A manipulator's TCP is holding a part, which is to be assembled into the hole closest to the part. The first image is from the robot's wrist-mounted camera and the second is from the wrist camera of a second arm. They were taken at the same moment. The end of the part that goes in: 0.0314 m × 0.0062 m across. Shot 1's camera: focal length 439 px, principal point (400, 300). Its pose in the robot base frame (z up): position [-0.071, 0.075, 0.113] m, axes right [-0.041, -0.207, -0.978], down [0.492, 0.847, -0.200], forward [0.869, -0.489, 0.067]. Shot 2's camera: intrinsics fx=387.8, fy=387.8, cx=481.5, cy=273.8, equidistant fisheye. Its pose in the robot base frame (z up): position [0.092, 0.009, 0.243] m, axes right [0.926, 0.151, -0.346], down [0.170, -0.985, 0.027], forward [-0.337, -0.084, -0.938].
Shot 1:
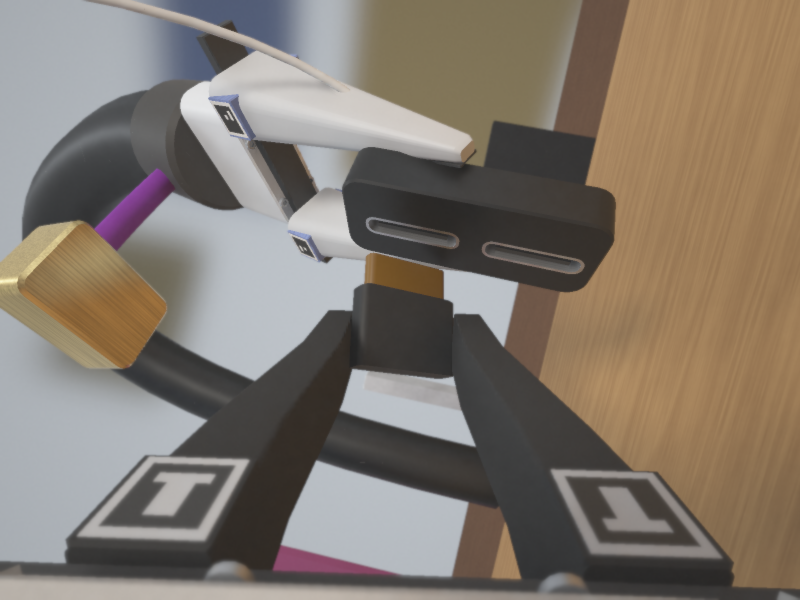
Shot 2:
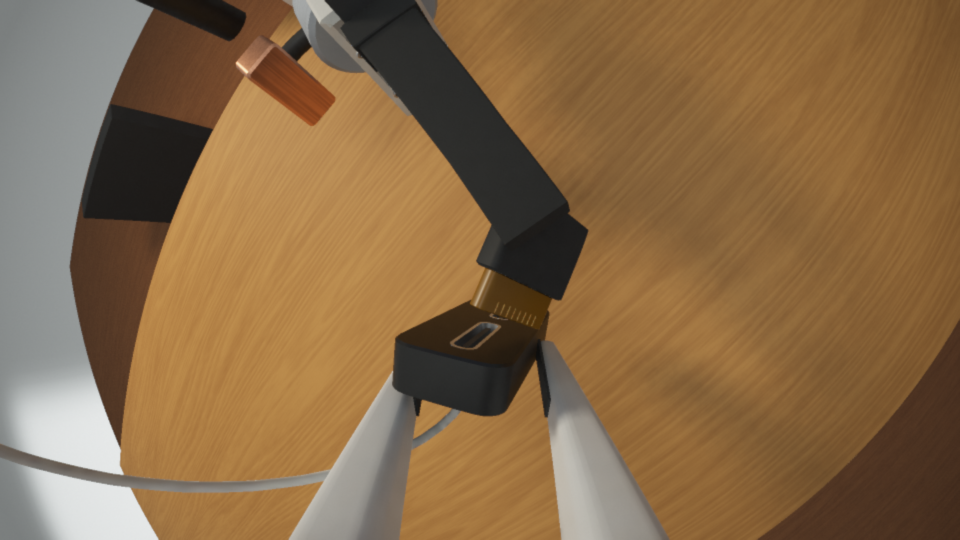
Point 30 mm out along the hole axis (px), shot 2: (489, 244)
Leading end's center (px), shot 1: (406, 264)

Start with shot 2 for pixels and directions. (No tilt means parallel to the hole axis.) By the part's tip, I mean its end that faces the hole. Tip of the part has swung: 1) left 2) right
1

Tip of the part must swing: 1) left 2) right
2

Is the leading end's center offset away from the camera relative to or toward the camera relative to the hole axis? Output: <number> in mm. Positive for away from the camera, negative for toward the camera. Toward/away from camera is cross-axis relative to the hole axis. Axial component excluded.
-2.2
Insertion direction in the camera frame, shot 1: [0.27, -0.83, 0.48]
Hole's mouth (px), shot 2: (478, 334)

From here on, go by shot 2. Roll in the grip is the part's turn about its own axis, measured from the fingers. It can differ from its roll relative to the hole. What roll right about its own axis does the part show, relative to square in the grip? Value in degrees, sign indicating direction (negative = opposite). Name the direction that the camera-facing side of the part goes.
-30
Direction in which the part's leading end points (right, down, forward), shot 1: [0.03, -0.95, 0.31]
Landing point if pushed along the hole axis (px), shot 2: (503, 339)
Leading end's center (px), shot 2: (506, 318)
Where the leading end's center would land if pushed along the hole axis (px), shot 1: (411, 248)
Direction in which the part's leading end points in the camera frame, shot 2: [-0.39, 0.92, -0.02]
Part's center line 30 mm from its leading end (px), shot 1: (403, 345)
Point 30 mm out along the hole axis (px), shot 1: (387, 304)

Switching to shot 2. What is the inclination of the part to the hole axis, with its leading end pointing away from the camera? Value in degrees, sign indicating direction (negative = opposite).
-10
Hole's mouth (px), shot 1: (411, 233)

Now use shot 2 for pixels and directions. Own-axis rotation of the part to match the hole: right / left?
Right
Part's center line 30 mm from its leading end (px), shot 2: (542, 232)
